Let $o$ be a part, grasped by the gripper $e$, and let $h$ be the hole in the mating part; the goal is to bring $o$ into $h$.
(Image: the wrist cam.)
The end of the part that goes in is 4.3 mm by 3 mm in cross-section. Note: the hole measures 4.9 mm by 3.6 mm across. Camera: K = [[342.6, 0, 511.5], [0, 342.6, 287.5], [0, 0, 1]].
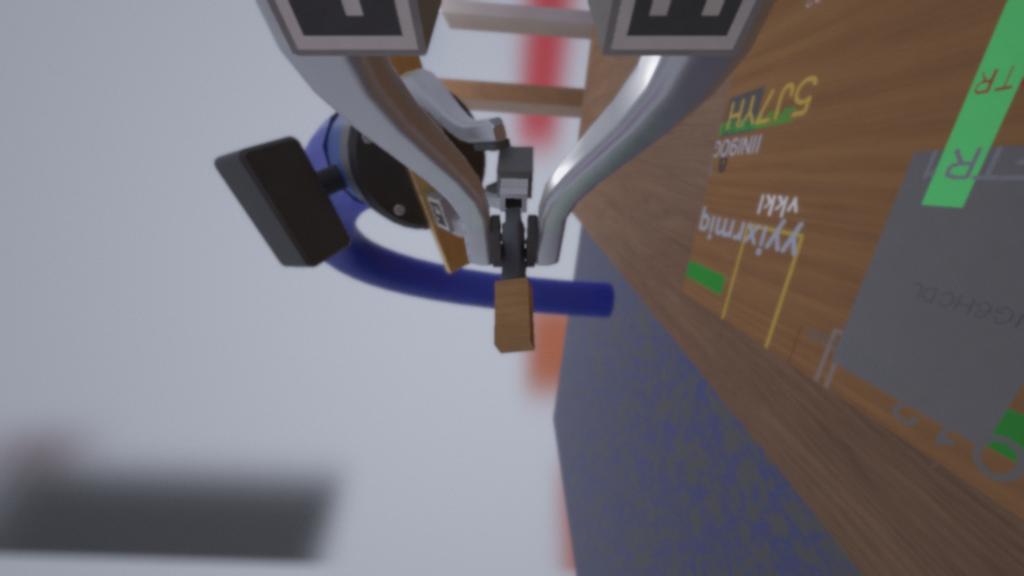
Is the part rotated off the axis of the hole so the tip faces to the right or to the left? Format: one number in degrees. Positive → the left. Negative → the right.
3
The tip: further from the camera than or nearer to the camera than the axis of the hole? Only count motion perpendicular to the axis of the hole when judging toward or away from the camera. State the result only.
Further
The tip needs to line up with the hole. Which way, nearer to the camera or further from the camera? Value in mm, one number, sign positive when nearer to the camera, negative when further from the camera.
1
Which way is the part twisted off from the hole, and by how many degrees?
Counterclockwise, 13°
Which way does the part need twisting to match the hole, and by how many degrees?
Clockwise, 13°
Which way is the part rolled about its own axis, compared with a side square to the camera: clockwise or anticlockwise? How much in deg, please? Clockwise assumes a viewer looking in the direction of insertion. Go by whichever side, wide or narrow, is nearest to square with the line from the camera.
Anticlockwise, 13°
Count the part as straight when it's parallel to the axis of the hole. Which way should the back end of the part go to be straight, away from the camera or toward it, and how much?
Toward the camera, 7 degrees.
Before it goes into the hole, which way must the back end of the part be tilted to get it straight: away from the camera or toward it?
The back end must be tilted 7° toward the camera.
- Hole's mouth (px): (513, 203)
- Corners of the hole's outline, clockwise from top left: (505, 197), (522, 198), (521, 208), (505, 208)
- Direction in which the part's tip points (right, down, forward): [-0.01, -0.85, 0.52]
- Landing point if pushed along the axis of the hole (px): (513, 207)
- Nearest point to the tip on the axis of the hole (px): (513, 207)
